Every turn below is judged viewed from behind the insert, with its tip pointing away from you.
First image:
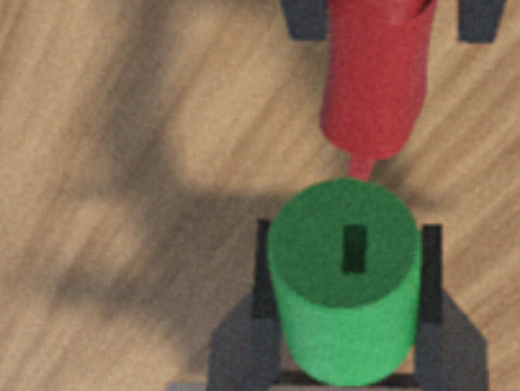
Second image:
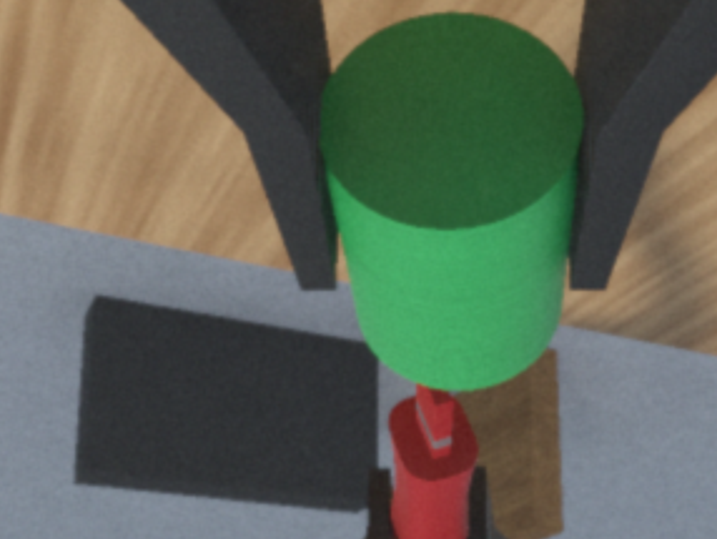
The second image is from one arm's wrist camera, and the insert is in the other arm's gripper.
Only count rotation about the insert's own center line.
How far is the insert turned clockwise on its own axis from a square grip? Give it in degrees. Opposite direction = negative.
+20.9
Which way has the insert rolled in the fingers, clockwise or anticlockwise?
Clockwise
